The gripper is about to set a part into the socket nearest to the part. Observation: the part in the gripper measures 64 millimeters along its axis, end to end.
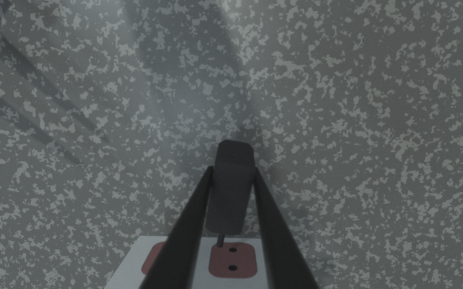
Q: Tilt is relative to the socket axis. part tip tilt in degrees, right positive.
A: -8
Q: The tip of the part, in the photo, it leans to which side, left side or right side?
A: left
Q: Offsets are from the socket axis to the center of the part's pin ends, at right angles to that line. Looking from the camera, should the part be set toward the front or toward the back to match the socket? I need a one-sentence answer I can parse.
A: It should be set toward the front.
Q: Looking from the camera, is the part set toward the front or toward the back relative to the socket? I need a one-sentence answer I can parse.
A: It is set toward the back.
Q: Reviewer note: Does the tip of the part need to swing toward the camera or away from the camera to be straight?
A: The tip needs to swing 12° toward the camera.
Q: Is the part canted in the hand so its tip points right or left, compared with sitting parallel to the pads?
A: Left
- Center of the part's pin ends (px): [220, 235]
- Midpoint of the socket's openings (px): [233, 258]
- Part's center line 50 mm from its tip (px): [232, 172]
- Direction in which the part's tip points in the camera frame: [-0.16, 0.91, 0.38]
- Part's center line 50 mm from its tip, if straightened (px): [221, 165]
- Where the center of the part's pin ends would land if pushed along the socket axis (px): [220, 250]
